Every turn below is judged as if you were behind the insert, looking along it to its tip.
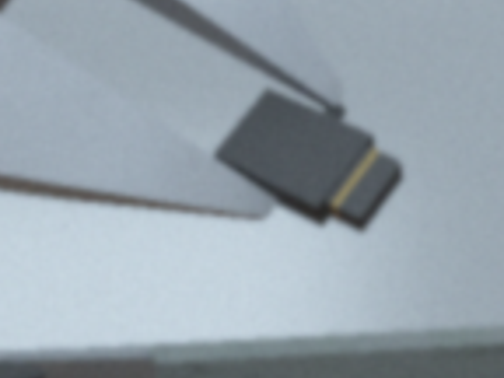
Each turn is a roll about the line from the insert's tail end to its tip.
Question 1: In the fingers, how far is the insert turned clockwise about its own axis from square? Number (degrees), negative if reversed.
-13.9

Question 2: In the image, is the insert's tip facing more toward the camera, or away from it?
toward
